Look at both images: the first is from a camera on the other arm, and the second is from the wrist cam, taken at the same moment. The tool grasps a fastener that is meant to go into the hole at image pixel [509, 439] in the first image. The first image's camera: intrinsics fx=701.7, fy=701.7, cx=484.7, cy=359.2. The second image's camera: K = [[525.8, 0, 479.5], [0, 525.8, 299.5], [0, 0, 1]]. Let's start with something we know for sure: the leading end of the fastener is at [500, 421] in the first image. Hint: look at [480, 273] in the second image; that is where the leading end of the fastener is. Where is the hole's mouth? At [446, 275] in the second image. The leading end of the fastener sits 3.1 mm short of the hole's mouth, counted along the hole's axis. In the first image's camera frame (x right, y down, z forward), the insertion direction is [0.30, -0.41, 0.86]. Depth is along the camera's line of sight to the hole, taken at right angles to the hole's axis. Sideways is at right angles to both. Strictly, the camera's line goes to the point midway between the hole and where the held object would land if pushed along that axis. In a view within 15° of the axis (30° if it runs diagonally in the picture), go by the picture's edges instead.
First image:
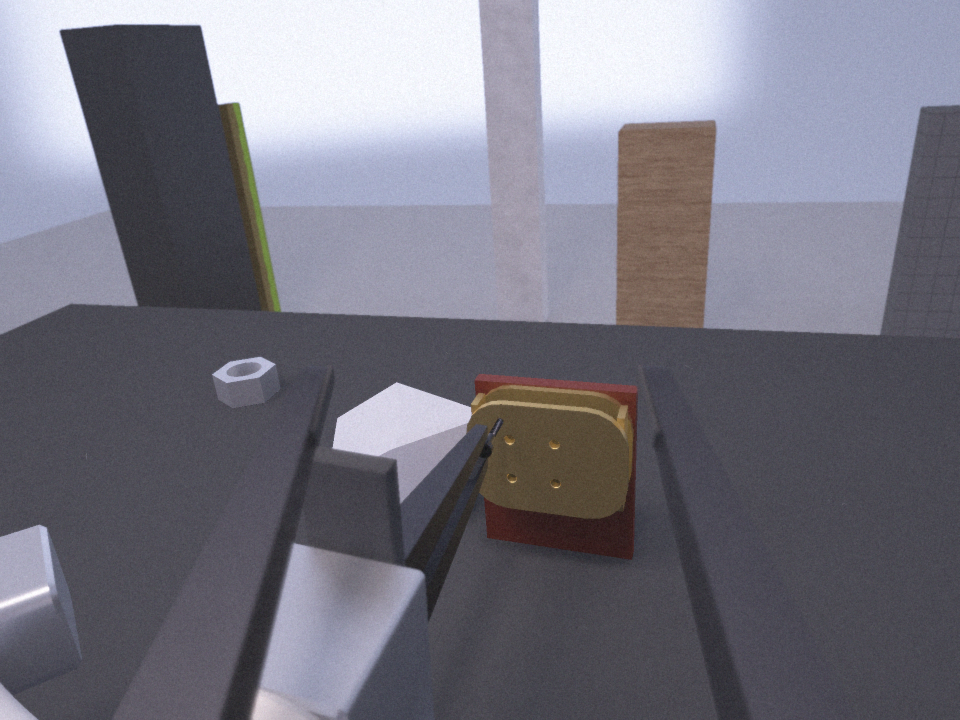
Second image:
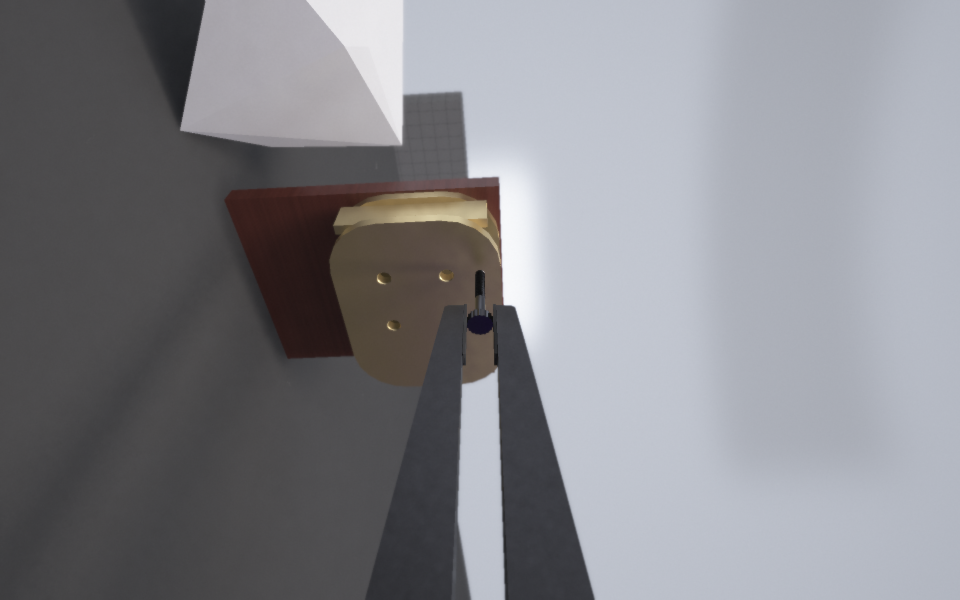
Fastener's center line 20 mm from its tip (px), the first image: [485, 445]
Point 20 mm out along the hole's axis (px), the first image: [495, 465]
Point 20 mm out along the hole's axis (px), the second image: [443, 317]
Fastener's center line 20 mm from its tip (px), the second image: [480, 316]
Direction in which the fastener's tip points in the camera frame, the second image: [0.00, -0.63, 0.78]
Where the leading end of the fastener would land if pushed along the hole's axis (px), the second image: [480, 267]
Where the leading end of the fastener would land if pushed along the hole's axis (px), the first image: [502, 417]
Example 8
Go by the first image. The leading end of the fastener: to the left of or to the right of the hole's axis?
Left
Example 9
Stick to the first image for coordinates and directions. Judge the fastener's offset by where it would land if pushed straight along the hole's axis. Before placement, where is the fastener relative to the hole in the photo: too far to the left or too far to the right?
It's too far to the left.
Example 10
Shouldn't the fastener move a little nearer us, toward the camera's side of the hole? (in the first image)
No
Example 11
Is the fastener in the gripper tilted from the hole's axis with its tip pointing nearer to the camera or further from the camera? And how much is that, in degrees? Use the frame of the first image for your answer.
0°
